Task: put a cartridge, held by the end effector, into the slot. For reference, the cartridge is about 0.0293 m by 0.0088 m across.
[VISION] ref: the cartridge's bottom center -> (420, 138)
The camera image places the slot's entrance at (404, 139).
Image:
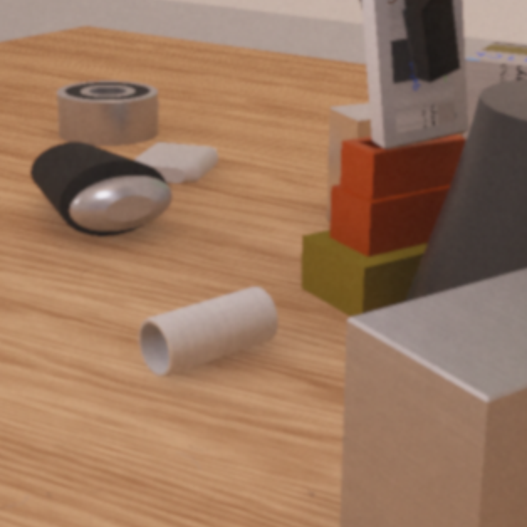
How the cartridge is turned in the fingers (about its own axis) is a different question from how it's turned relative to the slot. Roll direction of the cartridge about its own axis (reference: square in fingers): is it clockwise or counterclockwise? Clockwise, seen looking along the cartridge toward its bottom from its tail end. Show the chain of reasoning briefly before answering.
Across its bottom, its midline runs from (381, 146) to (458, 130)
Square in the fingers, that would run from (386, 149) to (453, 128)
So it's rolled about 12° clockwise
So: clockwise
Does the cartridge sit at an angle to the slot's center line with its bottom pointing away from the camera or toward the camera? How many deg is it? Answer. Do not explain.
away, 4°
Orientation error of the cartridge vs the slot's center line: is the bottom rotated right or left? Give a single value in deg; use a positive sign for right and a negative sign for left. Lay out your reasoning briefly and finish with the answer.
Bottom at (420, 138)
10 mm back along its center line: (419, 108)
If it were straight, that would be at (422, 107)
The difference has a component of 3.4 px left
At about 3.22 px/mm, that's 3.4 / 3.22 = 1.1 mm
Its tail end leans asin(1.1 / 10) = 6° that way, so its bottom points right
So: 6
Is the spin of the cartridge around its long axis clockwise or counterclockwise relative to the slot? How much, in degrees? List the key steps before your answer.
Across its bottom, its midline runs from (381, 146) to (458, 130)
Matched to the slot, that would run from (386, 149) to (453, 128)
So it's rolled about 12° clockwise
So: clockwise, 12°
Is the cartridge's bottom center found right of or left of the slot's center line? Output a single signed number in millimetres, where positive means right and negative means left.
5.1
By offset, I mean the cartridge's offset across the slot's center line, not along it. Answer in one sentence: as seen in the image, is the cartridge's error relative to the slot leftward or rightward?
Its error is rightward.
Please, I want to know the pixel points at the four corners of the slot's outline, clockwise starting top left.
(357, 141), (431, 130), (450, 136), (376, 148)
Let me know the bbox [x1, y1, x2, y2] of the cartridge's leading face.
[377, 127, 463, 149]
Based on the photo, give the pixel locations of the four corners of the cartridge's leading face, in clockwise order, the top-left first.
(377, 144), (453, 127), (463, 133), (386, 149)
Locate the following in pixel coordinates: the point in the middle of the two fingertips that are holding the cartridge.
(418, 68)
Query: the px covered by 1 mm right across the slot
3.1
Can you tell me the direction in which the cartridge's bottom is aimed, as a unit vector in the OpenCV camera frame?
[0.04, 0.93, 0.36]
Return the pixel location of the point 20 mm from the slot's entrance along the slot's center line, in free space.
(407, 77)
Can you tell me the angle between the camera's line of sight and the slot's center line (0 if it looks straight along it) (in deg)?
75°
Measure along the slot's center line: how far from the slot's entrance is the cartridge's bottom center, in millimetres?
2.1 mm
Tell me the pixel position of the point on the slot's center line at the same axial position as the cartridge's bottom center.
(405, 132)
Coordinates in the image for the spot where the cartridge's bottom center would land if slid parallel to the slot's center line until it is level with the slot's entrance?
(420, 144)
